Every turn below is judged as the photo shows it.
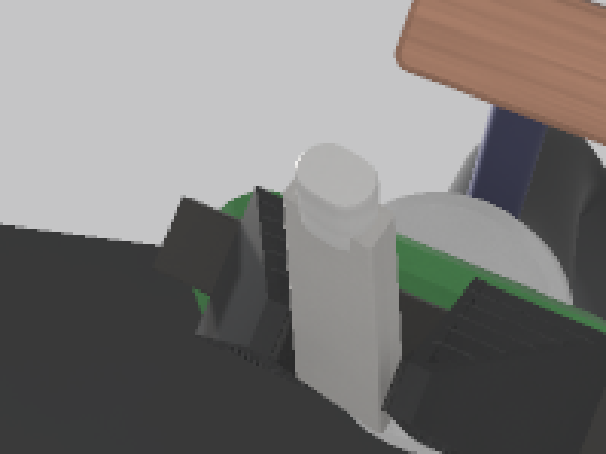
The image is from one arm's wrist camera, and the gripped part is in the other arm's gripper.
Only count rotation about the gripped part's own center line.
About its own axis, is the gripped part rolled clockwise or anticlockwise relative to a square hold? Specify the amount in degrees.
clockwise, 9°
